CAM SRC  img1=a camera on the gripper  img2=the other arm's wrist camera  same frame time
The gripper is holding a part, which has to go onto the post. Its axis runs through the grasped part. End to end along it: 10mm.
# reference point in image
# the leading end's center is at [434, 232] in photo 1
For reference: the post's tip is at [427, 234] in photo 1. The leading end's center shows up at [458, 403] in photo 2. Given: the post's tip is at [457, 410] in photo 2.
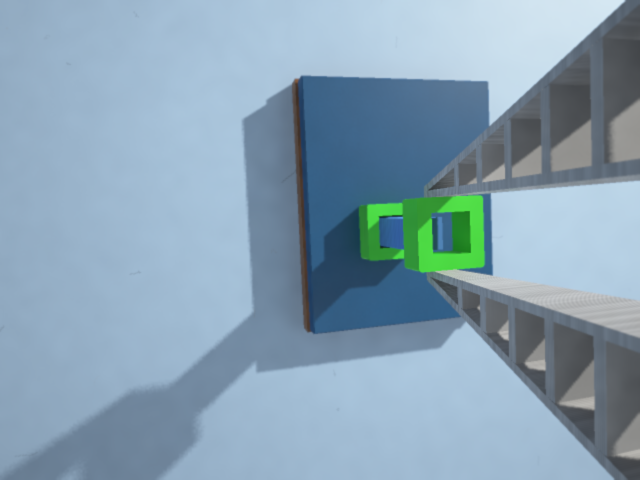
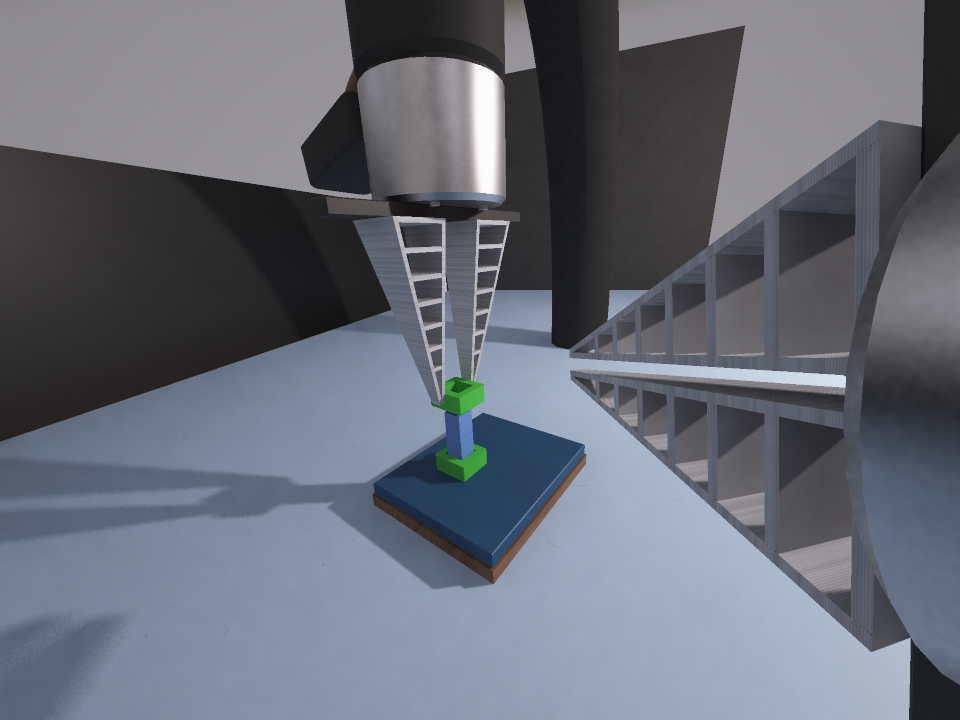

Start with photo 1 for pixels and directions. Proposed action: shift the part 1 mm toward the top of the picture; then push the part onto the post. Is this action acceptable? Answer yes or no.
No. That move goes the wrong way. Shift the part 1 mm toward the bottom of the picture. Then slide it straight on.

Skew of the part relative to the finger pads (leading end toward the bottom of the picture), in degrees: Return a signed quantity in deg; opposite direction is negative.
0

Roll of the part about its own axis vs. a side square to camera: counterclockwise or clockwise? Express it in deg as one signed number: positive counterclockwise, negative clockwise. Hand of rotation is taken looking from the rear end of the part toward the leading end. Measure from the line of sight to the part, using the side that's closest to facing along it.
7
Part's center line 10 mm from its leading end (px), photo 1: [450, 233]
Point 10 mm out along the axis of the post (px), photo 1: [443, 235]
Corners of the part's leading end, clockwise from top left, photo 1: [401, 199], [463, 196], [465, 263], [404, 268]
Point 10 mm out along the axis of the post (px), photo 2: [456, 395]
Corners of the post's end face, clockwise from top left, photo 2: [444, 412], [457, 404], [471, 409], [458, 417]
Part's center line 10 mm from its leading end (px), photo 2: [457, 387]
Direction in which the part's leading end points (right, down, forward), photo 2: [0.04, 0.94, 0.34]
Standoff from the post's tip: 5 mm
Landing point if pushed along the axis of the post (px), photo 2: [458, 410]
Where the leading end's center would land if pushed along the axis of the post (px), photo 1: [427, 231]
